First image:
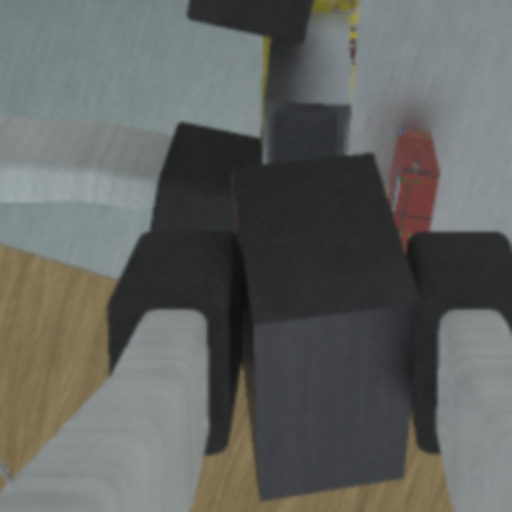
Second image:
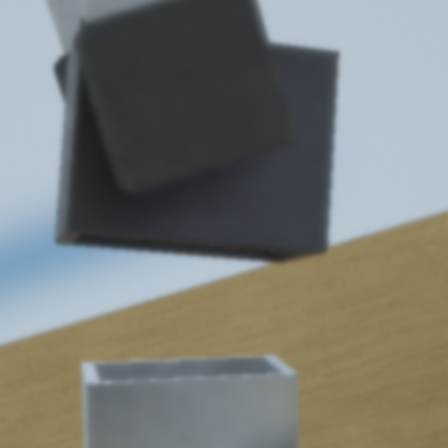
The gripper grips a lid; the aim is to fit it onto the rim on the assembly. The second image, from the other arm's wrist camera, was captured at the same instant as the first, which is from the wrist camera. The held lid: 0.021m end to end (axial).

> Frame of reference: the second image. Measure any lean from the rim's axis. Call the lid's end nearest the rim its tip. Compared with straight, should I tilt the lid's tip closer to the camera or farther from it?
Farther from the camera.

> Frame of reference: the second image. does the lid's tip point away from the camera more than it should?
no

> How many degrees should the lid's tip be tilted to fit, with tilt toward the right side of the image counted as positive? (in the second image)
4°

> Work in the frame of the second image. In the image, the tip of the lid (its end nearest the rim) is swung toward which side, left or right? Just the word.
left

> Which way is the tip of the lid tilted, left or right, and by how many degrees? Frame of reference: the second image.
Left, 4 degrees
